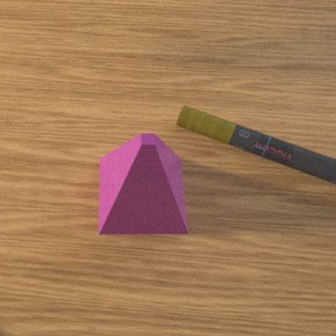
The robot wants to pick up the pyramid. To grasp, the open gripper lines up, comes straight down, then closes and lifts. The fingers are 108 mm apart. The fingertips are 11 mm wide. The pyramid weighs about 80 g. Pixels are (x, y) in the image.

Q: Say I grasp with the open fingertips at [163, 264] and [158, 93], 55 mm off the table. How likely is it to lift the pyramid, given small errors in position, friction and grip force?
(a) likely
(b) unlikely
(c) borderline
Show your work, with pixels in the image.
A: Way in: clear.
The fingers overlap it by 14 mm from their tips.
Width at the pads: 16 mm
Once gripped, the pads press on it about 20° from head-on.
Weight: about 80 g
Center of mass: [143, 180], 6 mm horizontally from the middle of where it's gripped
The pads can hold that.
Answer: a
